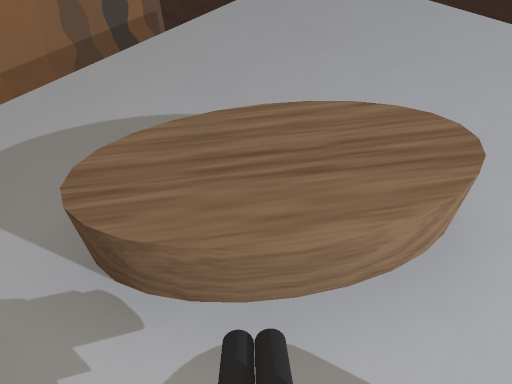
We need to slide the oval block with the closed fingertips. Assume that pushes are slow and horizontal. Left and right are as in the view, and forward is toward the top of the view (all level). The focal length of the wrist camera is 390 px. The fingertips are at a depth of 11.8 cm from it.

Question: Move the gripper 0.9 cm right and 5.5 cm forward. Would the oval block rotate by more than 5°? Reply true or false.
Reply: false
